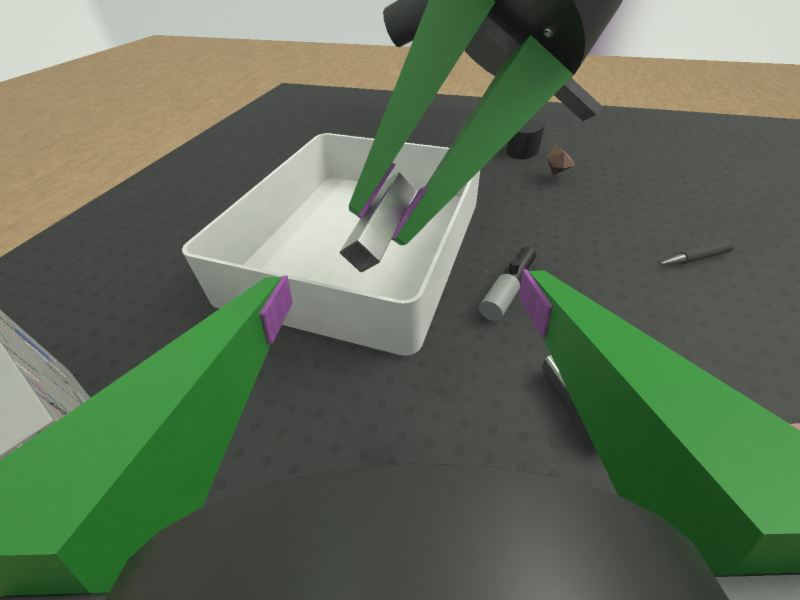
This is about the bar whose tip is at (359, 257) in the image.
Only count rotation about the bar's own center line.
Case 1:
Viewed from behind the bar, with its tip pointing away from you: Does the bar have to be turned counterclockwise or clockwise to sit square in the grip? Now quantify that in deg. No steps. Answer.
15 degrees clockwise
